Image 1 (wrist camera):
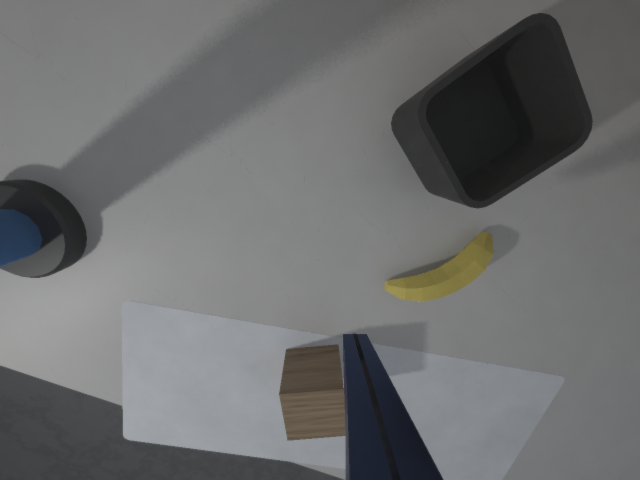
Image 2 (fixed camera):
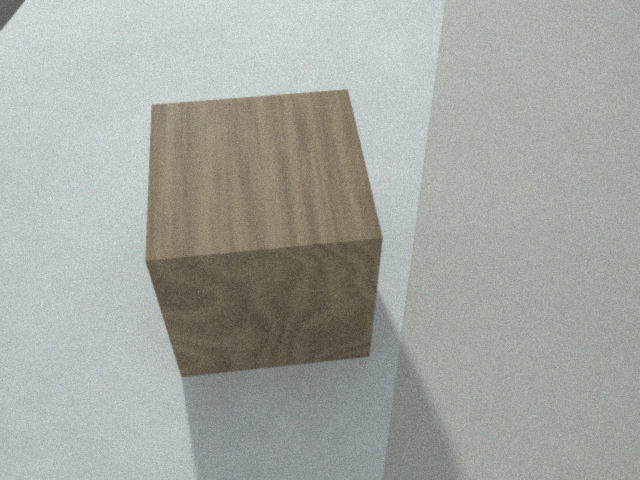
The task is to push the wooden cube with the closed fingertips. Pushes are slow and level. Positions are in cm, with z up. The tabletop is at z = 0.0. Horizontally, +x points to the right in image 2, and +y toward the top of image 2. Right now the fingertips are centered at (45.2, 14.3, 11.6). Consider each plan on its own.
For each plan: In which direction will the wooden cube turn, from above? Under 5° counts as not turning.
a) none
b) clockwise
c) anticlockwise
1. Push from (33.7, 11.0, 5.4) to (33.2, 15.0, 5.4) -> c
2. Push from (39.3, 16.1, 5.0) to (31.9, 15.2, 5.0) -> b
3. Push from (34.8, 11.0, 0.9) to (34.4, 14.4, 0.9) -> c
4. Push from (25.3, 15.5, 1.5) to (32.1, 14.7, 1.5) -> c
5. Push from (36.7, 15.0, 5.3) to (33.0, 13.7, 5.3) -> b
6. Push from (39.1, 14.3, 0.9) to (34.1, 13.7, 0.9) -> b
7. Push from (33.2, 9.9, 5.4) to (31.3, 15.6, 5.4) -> b
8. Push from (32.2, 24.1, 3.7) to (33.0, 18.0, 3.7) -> b
